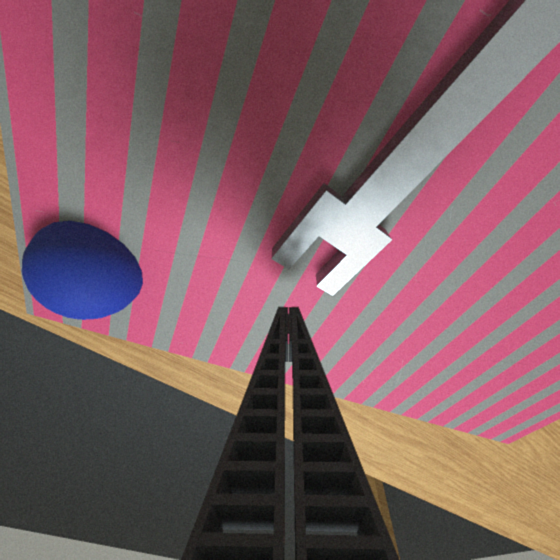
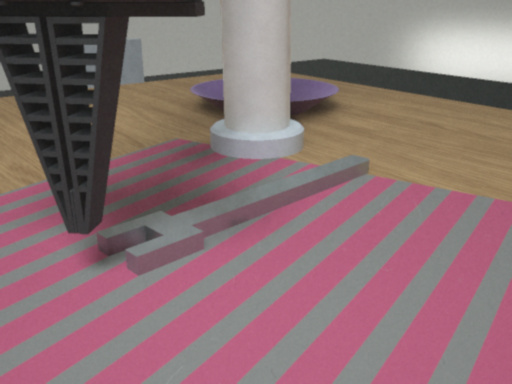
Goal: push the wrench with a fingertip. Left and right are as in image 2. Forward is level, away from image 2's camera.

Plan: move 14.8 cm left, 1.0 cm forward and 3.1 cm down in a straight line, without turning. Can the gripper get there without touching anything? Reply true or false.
false
